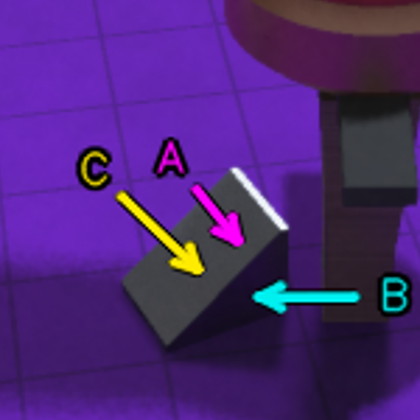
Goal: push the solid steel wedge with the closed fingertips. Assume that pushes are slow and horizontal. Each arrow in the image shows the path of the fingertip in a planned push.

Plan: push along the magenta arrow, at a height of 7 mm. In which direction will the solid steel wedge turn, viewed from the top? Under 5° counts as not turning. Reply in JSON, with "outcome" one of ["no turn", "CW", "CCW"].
{"outcome": "CW"}
